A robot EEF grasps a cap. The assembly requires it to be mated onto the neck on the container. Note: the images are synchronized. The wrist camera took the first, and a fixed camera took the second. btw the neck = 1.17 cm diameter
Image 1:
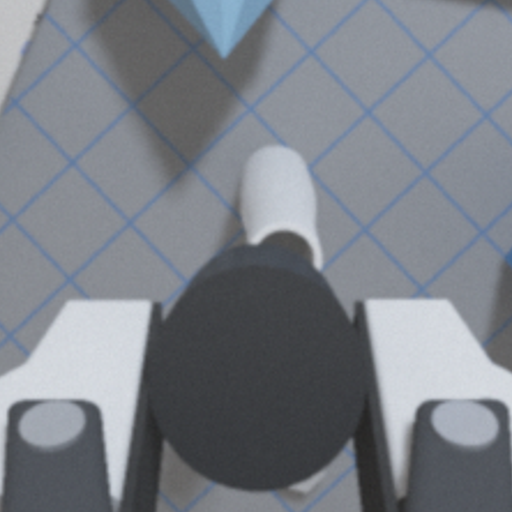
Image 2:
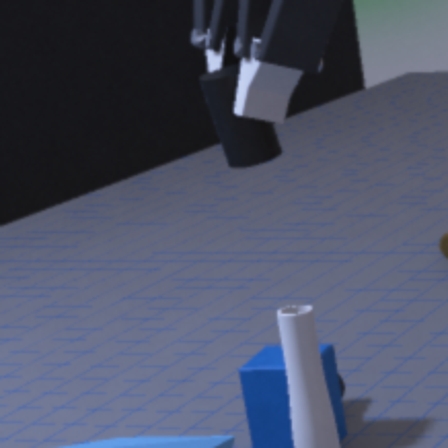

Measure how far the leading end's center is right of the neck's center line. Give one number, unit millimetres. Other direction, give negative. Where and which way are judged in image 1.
-3.9
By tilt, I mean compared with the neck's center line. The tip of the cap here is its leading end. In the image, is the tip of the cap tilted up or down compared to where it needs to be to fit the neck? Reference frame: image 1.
down
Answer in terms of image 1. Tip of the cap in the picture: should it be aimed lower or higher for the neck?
higher
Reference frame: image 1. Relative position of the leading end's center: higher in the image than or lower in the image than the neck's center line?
Higher
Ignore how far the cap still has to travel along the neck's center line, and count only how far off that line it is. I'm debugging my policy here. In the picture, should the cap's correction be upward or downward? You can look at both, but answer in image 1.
Downward
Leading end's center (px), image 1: (259, 325)
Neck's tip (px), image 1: (283, 260)
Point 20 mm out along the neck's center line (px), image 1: (287, 297)
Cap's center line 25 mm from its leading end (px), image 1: (257, 370)
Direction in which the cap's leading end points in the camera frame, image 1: [0.01, 0.14, 0.99]
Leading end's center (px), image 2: (256, 159)
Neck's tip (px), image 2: (294, 309)
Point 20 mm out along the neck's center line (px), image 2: (285, 249)
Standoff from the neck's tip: 50.3 mm
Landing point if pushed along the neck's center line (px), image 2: (282, 315)
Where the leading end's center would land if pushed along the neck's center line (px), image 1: (258, 223)
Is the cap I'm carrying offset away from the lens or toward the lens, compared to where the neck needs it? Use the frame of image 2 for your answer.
It's offset toward the lens.
